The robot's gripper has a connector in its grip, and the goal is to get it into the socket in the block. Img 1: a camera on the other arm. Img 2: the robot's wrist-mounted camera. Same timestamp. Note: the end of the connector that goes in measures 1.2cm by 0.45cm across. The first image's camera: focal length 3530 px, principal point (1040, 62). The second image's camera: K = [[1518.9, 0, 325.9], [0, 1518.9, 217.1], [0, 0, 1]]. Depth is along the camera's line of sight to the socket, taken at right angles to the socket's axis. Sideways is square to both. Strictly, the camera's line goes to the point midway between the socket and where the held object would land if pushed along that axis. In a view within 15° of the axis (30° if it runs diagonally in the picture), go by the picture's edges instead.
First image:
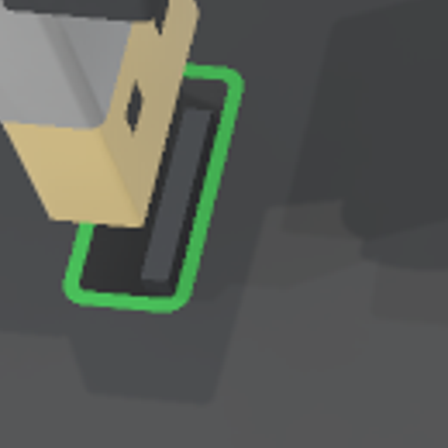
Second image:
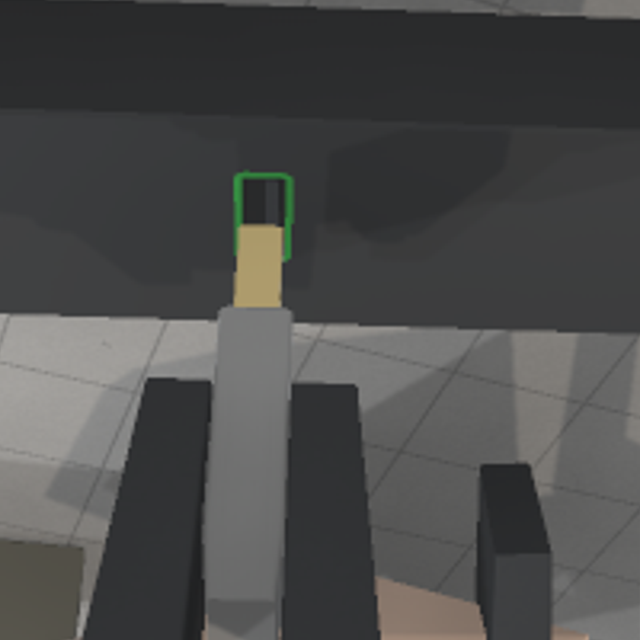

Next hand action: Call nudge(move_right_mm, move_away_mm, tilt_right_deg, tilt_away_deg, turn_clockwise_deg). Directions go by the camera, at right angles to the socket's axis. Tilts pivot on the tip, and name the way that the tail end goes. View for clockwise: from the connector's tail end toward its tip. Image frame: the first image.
nudge(-0.1, -0.1, 0, 0, 0)
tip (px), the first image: (126, 114)
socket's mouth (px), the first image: (155, 184)
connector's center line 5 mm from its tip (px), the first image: (102, 61)
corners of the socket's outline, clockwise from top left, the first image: (136, 72), (230, 81), (174, 300), (76, 290)
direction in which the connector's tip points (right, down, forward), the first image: [-0.01, 0.50, 0.86]
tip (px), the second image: (261, 263)
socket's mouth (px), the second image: (263, 217)
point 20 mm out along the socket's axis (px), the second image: (254, 362)
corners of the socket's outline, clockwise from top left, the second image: (240, 176), (286, 178), (284, 257), (241, 255)
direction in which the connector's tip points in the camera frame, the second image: [0.01, -0.72, 0.69]
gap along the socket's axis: 6.7 mm
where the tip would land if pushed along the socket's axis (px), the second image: (263, 217)
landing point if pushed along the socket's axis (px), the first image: (156, 182)
